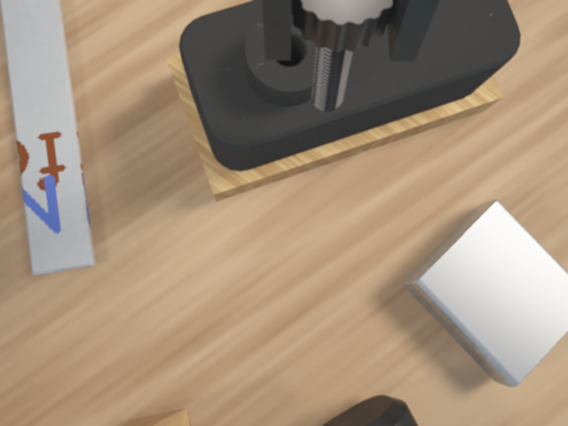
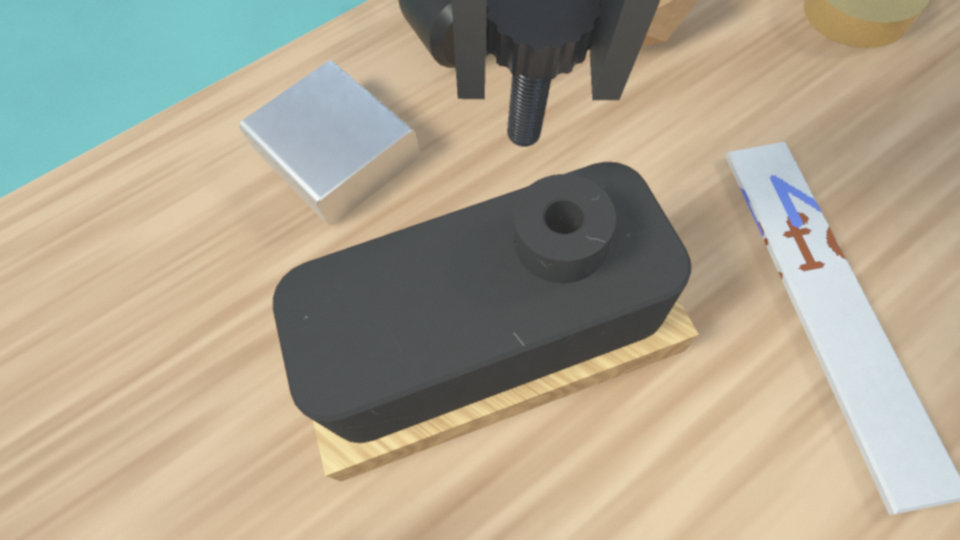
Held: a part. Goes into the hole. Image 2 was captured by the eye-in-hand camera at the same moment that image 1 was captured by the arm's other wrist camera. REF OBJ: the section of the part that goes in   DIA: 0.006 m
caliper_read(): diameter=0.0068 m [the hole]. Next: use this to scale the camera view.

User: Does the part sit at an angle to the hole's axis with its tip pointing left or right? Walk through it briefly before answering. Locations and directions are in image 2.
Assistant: Tip at (523, 132)
20 mm back along its center line: (534, 57)
If it were straight, that would be at (523, 39)
The difference has a component of 11.9 px right
At about 7.17 px/mm, that's 11.9 / 7.17 = 1.7 mm
Its back end leans asin(1.7 / 20) = 5° that way, so its tip points left
Final answer: left

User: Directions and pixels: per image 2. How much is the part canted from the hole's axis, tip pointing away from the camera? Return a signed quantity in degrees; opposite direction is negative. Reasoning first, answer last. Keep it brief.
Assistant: If it were straight, the part would be seen about 39° from end-on
It's seen about 30° from end-on
Its back end leans 39 - 30 = 9° towards the camera, so its tip points away from the camera
Final answer: 9

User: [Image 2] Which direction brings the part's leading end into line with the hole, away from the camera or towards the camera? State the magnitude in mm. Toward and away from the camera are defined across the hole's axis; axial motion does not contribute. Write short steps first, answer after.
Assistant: Image 2: tip at (523, 132), hole at (564, 215)
Image 1: tip at (327, 98), hole at (288, 49)
Let g be the gap along the axis, d the offset away from image 2's camera, and s the offset to the right in image 2
s ≈ -7.7 mm
In image 2 it looks 13.4 mm out along the axis: 0.52 g + 0.85 d + 0.06 s = 13.4
In image 1 it looks -7.2 mm out along the axis: 0.43 g - 0.9 d - 0.06 s = -7.2
Solving: g = 7.2 mm, d = 11.9 mm
Final answer: 11.9 mm towards
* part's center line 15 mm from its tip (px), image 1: (334, 50)
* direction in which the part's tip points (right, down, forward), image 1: [0.00, 0.29, 0.96]
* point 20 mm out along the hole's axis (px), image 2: (573, 142)
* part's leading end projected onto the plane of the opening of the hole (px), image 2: (523, 158)
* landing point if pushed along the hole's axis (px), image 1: (321, 111)
